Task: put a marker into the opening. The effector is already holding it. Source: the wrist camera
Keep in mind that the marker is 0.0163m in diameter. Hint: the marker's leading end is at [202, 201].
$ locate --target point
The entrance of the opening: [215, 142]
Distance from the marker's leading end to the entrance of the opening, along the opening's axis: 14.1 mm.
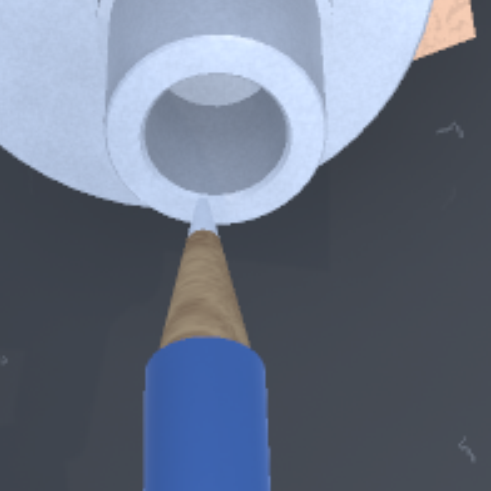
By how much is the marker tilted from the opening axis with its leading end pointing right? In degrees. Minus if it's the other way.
-1
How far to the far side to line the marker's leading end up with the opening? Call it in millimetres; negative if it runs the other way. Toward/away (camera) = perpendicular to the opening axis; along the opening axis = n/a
2.3
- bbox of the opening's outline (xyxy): [144, 77, 286, 198]
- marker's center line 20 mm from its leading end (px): [204, 312]
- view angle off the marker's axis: 44°
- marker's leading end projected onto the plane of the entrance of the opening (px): [202, 129]
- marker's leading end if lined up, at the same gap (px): [216, 213]
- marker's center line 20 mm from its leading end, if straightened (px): [202, 313]
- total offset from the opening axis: 3.1 mm
